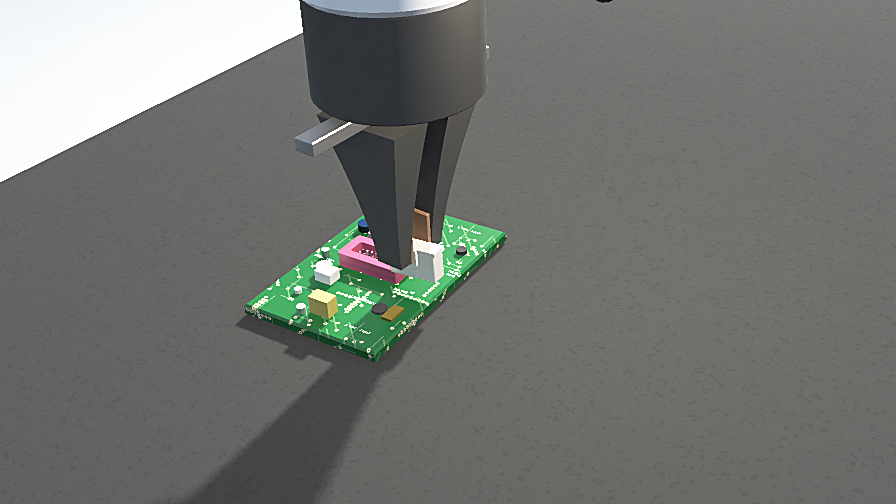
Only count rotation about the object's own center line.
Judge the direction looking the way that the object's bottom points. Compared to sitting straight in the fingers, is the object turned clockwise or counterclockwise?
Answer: counterclockwise
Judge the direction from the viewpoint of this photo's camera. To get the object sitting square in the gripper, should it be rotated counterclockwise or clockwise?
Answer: clockwise
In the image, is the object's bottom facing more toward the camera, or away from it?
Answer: away
